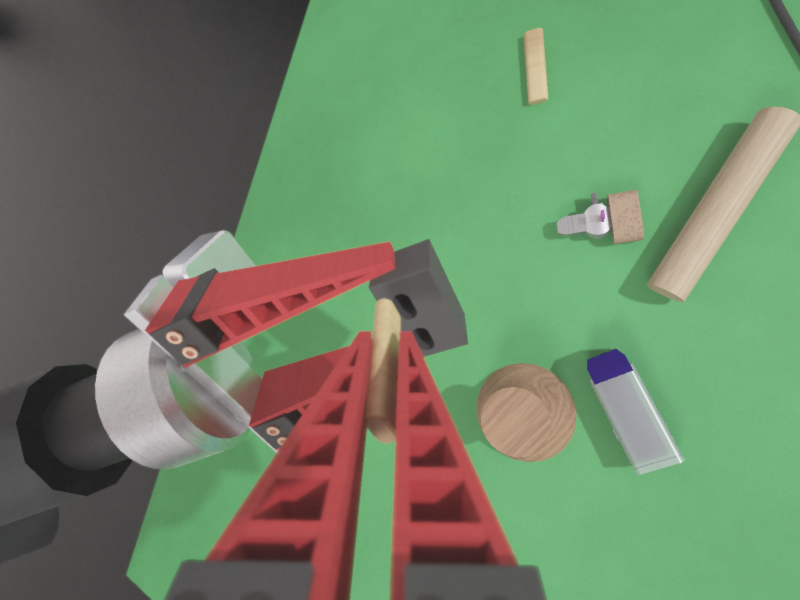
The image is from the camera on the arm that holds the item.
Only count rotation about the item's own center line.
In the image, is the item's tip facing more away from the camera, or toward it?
Away
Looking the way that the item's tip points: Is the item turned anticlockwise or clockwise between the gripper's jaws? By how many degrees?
23.4° anticlockwise
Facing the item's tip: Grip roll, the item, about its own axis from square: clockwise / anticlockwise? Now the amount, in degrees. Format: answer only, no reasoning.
23.4° clockwise
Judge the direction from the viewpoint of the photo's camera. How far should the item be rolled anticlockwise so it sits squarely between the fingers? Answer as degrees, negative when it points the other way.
-23.4
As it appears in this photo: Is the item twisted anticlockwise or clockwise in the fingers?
Anticlockwise
